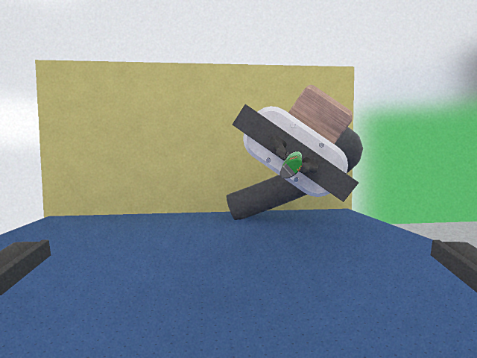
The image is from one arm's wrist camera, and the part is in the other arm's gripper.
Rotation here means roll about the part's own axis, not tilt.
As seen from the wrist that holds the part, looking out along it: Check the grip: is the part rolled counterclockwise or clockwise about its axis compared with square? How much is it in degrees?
13° counterclockwise
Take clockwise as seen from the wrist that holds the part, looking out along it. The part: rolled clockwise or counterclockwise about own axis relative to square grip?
counterclockwise
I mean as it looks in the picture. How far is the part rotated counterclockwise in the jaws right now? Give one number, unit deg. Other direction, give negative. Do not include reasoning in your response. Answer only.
-13
